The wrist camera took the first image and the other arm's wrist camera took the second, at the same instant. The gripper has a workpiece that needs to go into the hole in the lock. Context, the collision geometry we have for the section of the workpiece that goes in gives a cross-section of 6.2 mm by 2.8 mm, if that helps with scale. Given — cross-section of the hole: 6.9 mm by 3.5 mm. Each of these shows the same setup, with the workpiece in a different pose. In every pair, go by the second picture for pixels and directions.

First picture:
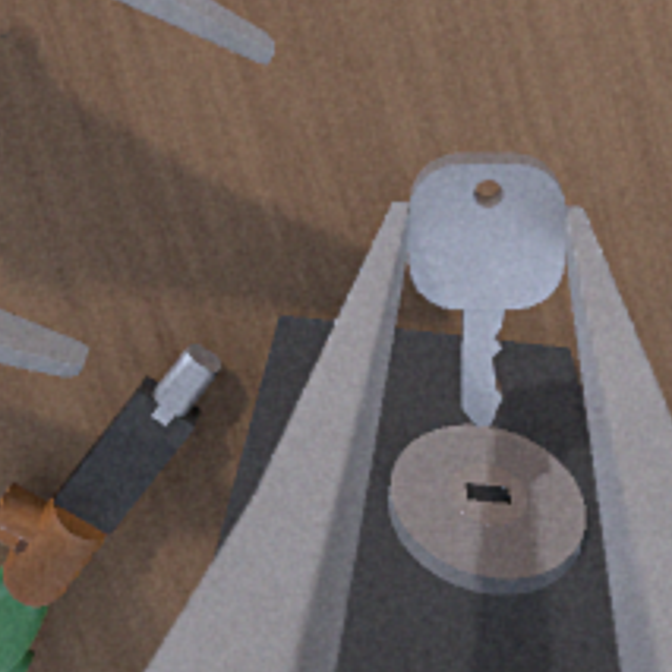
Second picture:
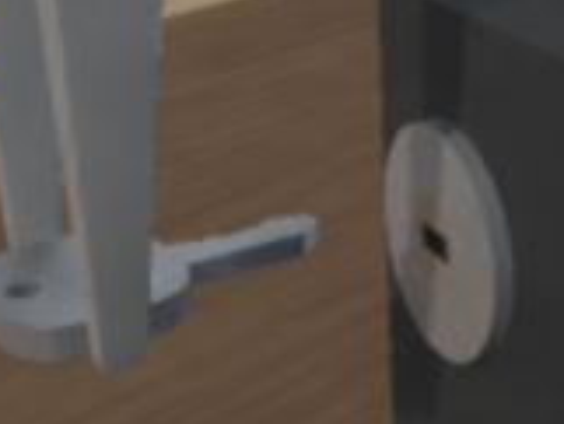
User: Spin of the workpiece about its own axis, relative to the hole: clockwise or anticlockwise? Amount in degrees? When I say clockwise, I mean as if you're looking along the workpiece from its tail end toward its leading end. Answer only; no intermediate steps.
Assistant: 1° clockwise
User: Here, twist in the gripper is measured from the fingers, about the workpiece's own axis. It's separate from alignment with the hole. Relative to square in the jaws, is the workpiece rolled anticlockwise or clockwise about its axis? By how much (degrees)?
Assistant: 4° anticlockwise
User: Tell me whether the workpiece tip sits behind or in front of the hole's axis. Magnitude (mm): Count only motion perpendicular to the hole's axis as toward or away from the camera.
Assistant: 7 mm in front
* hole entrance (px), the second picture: [435, 242]
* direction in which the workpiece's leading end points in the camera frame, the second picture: [0.87, -0.21, 0.44]

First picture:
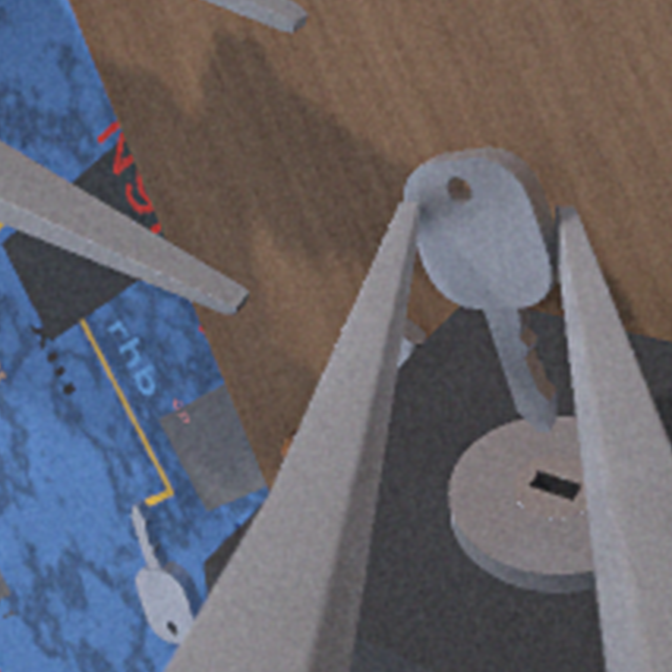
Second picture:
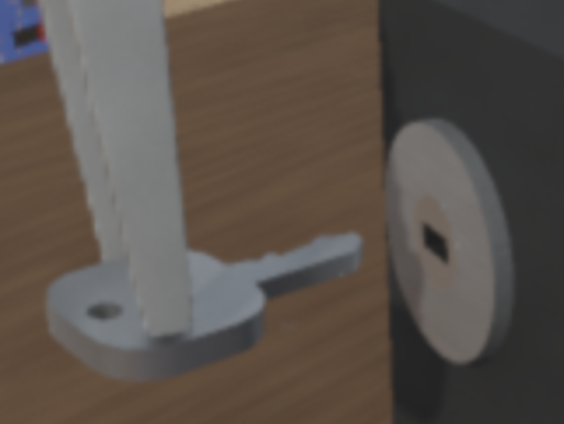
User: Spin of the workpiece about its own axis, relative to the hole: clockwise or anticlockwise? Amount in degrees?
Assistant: 3° clockwise
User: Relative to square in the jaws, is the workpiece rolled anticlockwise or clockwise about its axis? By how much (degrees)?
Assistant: 32° clockwise
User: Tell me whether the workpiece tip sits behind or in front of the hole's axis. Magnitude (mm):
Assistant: 1 mm in front
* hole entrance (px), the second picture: [435, 242]
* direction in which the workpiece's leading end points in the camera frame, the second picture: [0.80, -0.21, 0.56]

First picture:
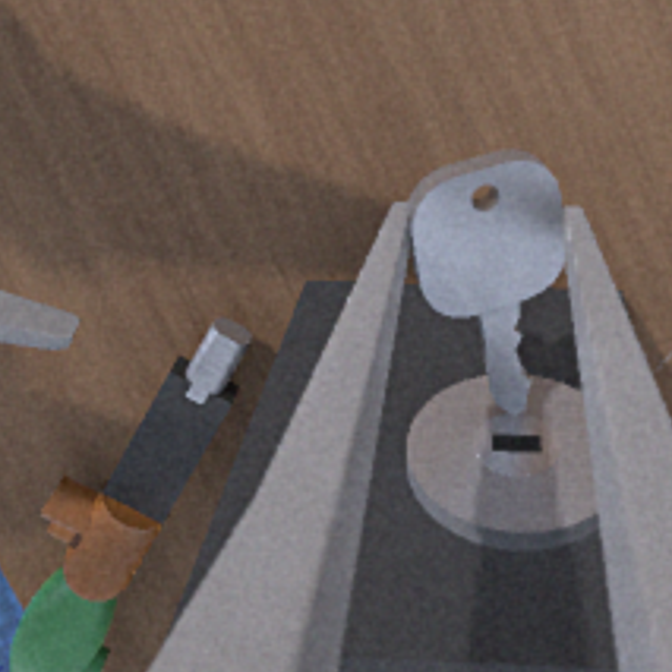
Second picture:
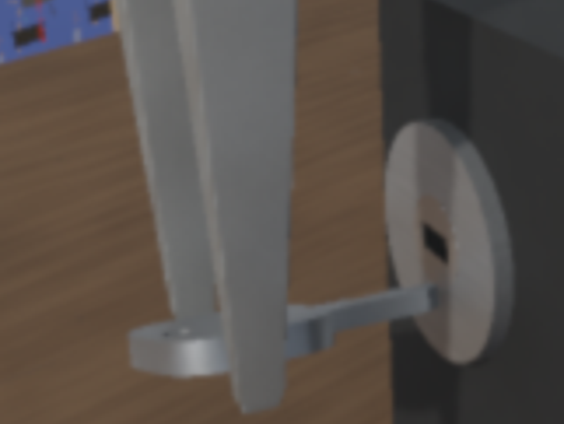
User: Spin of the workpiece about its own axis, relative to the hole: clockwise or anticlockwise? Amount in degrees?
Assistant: 18° anticlockwise
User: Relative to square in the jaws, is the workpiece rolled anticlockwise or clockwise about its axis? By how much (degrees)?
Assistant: 19° anticlockwise
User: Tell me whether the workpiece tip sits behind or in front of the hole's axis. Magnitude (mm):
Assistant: 3 mm behind
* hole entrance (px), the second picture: [435, 242]
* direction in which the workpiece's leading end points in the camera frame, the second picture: [0.87, -0.13, 0.48]

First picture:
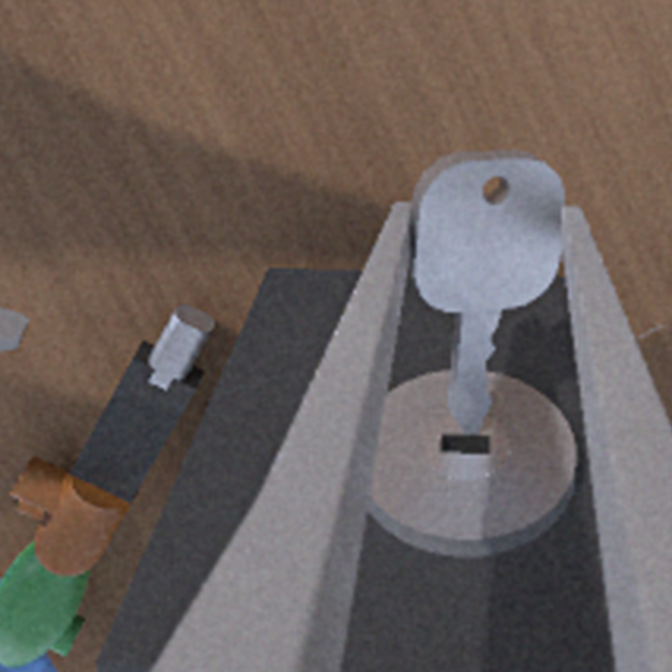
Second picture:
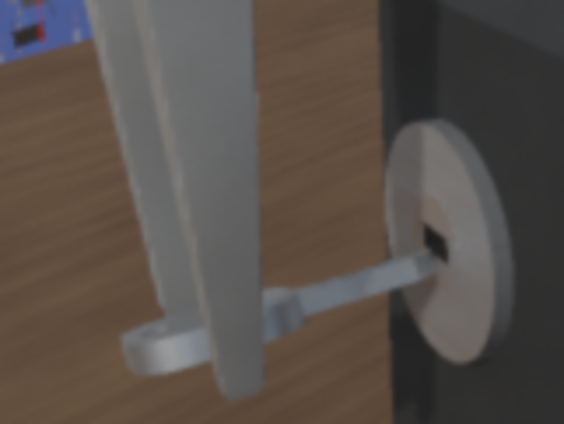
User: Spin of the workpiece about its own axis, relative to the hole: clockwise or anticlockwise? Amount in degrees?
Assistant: 21° anticlockwise
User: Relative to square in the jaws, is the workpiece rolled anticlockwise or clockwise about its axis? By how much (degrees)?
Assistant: 21° anticlockwise
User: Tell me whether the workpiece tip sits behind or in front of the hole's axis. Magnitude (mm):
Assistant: 2 mm behind
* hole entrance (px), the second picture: [435, 242]
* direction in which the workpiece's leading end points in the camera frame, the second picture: [0.94, -0.27, 0.21]
